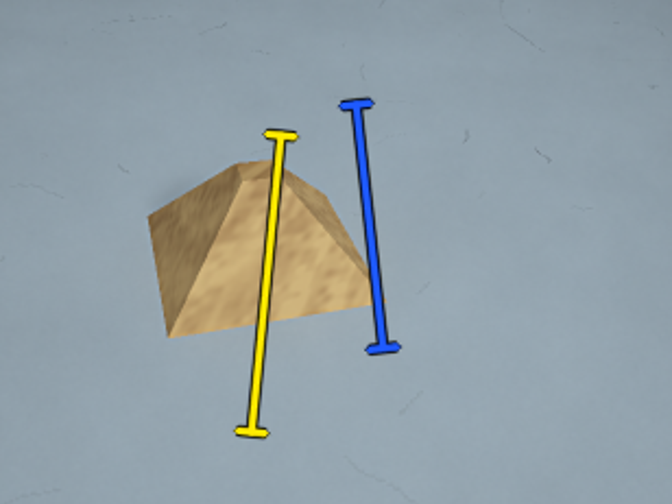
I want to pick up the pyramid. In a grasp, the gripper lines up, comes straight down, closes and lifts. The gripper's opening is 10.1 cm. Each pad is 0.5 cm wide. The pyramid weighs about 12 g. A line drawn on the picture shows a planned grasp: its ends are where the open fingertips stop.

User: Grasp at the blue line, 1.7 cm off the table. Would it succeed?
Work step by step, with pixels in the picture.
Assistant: Open fingertips: (356, 104) and (383, 348)
Way in: clear.
Between the pads: nothing. They close 1.0 cm short of it.
Answer: No
